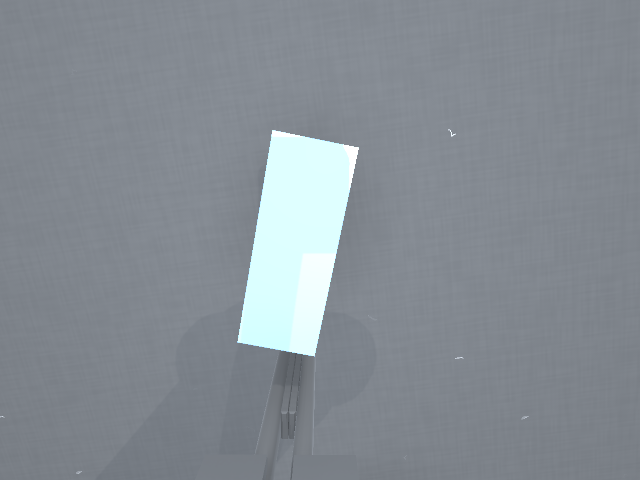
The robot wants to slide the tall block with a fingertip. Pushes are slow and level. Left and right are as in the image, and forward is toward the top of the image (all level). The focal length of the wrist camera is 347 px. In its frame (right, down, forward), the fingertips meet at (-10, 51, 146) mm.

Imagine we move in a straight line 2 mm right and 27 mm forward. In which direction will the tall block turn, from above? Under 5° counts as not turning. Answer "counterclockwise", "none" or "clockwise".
none

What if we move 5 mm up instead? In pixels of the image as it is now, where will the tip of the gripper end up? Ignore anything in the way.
(295, 366)

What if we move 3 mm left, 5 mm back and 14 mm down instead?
(291, 354)

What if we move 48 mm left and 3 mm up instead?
(179, 363)

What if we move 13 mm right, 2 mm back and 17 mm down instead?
(326, 344)

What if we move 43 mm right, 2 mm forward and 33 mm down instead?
(384, 322)

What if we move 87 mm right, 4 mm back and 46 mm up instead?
(584, 458)
